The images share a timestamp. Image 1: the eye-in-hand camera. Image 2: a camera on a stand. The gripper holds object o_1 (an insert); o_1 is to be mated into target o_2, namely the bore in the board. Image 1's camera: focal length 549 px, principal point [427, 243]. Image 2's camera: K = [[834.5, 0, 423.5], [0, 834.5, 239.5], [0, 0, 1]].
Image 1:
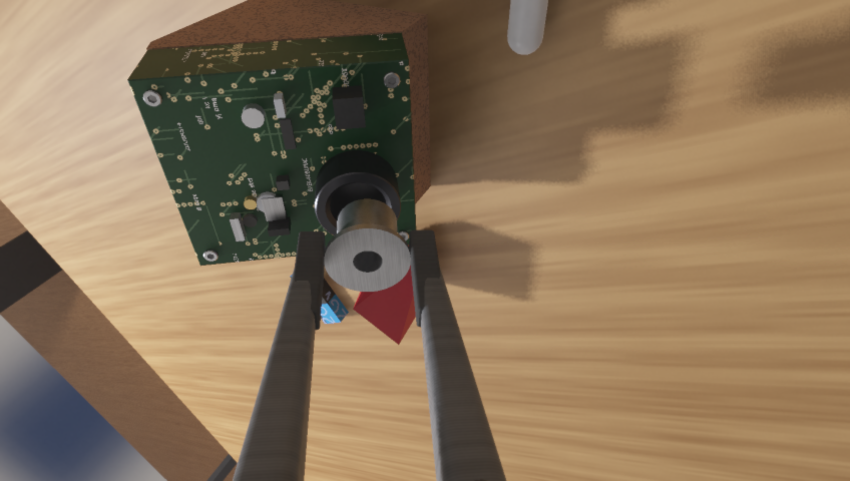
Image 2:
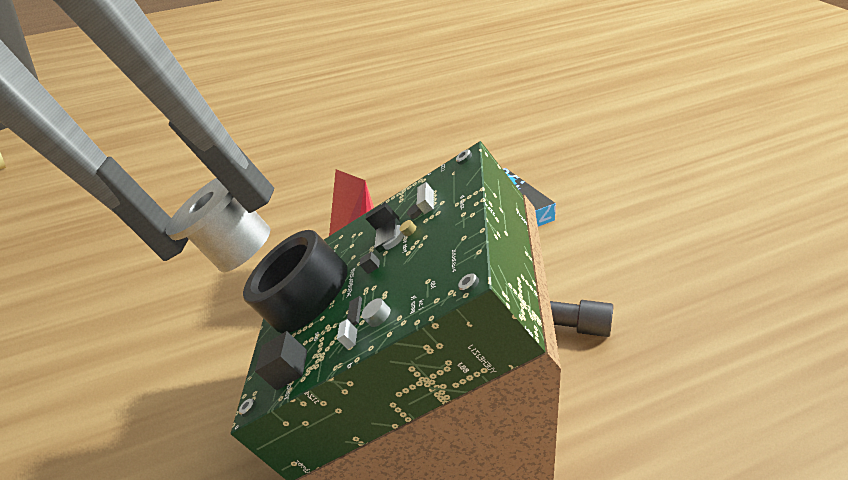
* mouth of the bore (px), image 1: [358, 209]
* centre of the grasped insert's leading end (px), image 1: [367, 222]
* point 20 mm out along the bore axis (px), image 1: [360, 249]
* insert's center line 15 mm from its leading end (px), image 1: [367, 255]
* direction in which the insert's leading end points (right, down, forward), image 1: [-0.09, -0.65, 0.75]
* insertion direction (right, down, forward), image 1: [-0.13, -0.64, 0.76]
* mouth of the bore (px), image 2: [279, 264]
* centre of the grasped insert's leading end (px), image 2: [244, 248]
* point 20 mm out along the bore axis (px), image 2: [229, 216]
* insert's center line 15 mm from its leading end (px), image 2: [207, 209]
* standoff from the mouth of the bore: 11 mm
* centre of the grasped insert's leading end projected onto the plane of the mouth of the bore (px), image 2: [270, 274]
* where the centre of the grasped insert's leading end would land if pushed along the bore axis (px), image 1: [365, 202]
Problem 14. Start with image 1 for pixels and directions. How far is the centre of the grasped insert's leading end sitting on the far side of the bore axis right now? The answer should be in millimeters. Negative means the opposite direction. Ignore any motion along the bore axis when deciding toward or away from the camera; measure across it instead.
-3
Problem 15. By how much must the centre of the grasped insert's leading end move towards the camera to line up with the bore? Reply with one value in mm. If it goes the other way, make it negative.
-3
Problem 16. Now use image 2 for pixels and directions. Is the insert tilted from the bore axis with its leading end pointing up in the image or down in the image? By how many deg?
down, 2 degrees
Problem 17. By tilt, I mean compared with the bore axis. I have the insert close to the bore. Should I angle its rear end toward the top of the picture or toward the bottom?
Bottom
